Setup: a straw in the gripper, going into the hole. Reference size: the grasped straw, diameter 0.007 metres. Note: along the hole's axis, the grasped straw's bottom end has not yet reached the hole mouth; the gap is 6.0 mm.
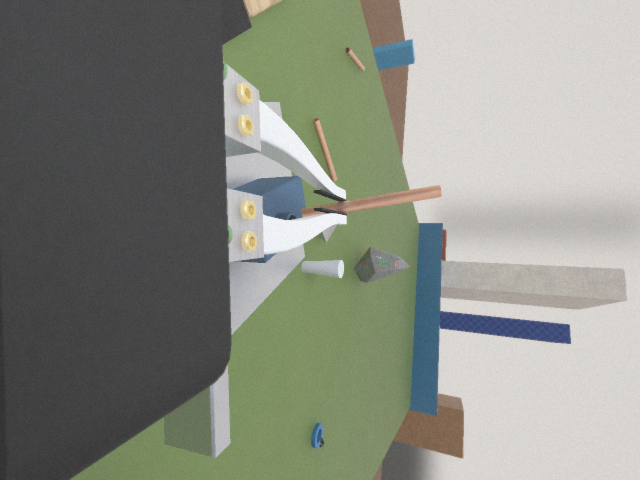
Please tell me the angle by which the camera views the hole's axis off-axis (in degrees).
62
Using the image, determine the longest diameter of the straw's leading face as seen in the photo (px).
12
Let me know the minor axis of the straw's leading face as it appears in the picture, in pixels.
2
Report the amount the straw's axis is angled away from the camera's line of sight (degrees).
79
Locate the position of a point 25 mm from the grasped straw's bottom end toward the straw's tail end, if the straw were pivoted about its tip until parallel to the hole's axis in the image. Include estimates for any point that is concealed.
[341, 213]
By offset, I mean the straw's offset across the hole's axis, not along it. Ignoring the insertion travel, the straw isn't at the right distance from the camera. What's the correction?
Bring it closer to the camera.
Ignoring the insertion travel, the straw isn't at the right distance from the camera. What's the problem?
It's too far from the camera.
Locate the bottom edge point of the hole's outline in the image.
[292, 232]
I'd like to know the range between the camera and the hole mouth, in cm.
19.0 cm
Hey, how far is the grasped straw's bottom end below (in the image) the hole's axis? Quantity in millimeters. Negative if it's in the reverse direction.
-5.9
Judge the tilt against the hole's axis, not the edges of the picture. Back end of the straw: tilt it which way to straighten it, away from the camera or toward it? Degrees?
Toward the camera, 14°
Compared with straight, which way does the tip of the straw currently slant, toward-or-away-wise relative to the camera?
Toward the camera
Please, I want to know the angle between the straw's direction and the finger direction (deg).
101
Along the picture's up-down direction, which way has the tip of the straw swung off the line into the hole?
Downward
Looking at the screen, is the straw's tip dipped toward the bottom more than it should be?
Yes
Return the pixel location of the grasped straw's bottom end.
[302, 214]
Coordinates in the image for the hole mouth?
[292, 223]
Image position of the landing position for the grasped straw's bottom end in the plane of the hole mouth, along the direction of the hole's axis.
[294, 214]
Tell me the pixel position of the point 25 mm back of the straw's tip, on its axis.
[343, 207]
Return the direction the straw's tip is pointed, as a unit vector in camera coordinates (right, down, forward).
[-0.98, 0.15, 0.16]
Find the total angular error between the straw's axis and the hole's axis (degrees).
17
